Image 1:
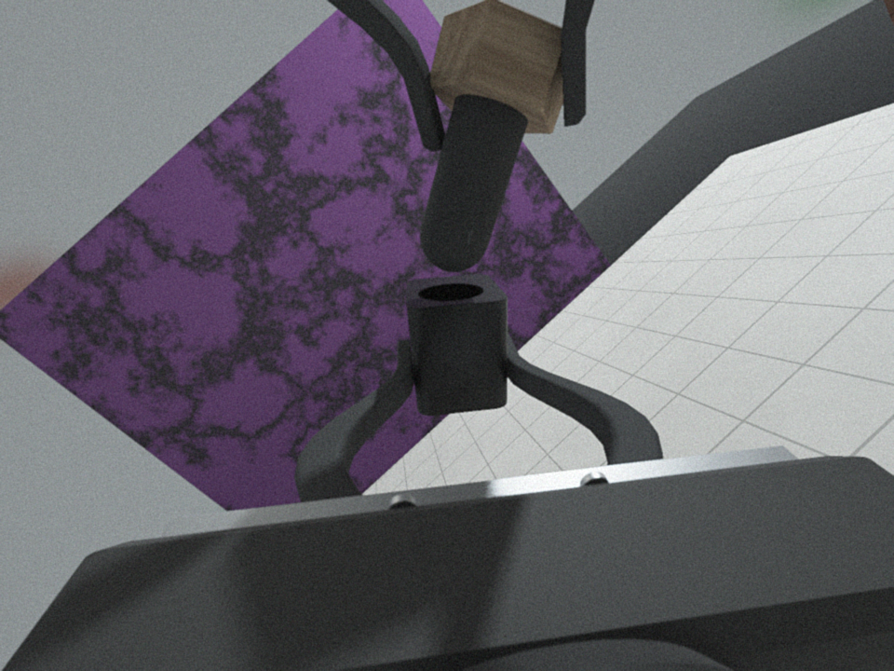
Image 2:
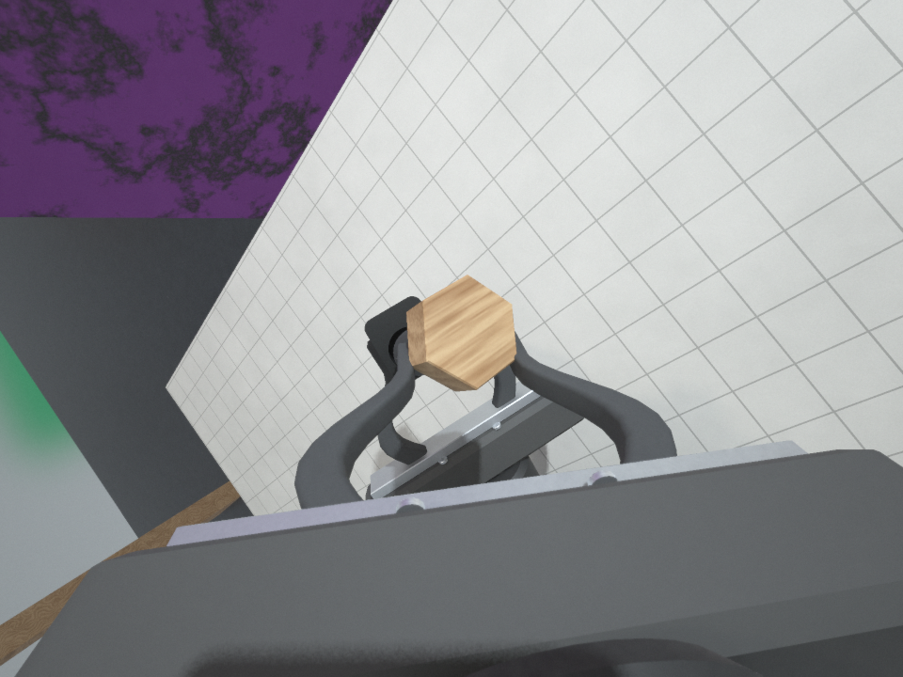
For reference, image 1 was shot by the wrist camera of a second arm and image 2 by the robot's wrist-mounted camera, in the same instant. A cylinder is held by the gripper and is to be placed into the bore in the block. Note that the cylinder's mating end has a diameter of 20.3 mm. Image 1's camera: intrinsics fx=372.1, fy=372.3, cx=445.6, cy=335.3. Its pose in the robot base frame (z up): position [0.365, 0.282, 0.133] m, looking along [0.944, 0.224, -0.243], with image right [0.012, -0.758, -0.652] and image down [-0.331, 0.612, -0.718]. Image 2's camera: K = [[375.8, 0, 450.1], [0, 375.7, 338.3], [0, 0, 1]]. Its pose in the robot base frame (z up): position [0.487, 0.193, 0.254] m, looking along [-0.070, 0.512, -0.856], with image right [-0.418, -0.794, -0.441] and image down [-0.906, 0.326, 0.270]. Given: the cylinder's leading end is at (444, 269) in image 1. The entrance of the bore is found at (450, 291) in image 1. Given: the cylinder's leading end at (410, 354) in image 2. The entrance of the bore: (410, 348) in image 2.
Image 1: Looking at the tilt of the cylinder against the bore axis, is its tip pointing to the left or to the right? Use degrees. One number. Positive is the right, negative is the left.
-20

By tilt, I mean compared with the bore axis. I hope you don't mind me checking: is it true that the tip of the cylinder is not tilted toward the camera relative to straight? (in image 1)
No

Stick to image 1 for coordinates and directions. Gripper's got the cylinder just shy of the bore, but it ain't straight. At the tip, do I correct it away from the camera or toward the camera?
Away

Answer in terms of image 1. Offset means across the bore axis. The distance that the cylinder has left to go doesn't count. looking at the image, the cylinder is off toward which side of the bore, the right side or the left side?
the left side

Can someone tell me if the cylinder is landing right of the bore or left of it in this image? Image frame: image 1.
It's landing left of it.

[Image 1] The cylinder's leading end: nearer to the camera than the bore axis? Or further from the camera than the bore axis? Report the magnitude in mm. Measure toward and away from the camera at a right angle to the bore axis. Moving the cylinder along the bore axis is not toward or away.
Nearer, 2 mm

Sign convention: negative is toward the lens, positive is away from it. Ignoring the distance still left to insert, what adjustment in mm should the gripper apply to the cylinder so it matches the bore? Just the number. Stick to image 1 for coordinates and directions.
2
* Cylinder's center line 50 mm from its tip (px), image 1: (499, 84)
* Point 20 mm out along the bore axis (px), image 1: (446, 224)
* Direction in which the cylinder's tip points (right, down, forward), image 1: [-0.29, 0.91, 0.29]
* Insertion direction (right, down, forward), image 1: [0.06, 0.93, 0.37]
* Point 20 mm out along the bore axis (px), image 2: (412, 352)
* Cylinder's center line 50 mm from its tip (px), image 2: (459, 335)
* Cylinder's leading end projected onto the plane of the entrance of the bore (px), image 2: (409, 353)
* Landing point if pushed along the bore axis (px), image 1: (446, 293)
